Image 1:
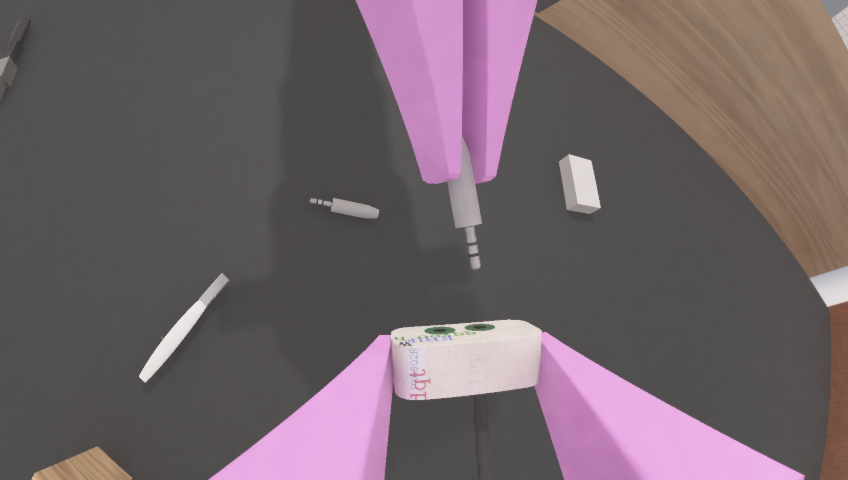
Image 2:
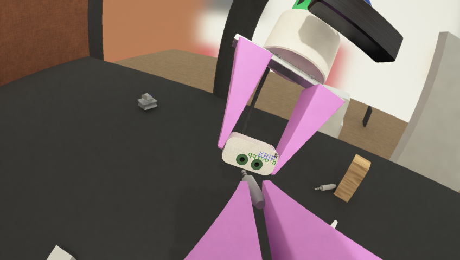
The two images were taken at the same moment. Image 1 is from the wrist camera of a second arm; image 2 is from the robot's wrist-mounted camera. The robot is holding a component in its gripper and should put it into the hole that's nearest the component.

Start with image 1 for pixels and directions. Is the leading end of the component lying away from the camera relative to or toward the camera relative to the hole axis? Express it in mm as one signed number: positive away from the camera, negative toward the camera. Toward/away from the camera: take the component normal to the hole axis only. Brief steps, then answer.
Image 1: tip at x=475, y=268, hole at x=479, y=327
Image 2: tip at x=243, y=171, hole at x=242, y=159
Let g be the gap along the axis, d the offset away from image 1's camera, and s the offset to the right in image 1
s ≈ -0.9 mm
In image 1 it looks 18.4 mm out along the axis: 0.97 g + 0.24 d = 18.4
In image 2 it looks -0.2 mm across the axis (right is positive): -0.7 d - 0.72 s = -0.2
Solving: g = 18.7 mm, d = 1.2 mm
Answer: 1.2
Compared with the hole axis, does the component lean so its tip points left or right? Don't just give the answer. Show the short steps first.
Tip at x=475, y=268
20 mm back along its center line: x=465, y=206
If it were straight, that would be at x=473, y=205
The difference has a component of 8.4 px left
At about 3.18 px/mm, that's 8.4 / 3.18 = 2.6 mm
Its back end leans asin(2.6 / 20) = 7° that way, so its tip points right
Answer: Right
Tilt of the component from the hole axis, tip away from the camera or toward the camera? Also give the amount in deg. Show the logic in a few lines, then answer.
If it were straight, the component would be seen about 85° from end-on
It's seen about 79° from end-on
Its back end leans 85 - 79 = 6° toward the camera, so its tip points away from the camera
Answer: Away, 6°
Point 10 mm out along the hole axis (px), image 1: x=479, y=296
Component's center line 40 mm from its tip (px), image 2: x=258, y=201
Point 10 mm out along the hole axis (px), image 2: x=242, y=164
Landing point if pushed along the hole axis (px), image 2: x=242, y=161
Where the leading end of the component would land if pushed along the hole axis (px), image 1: x=476, y=326
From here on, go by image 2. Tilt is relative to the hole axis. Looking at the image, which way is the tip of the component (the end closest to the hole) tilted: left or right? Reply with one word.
left
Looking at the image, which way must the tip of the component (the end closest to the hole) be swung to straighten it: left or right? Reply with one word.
right
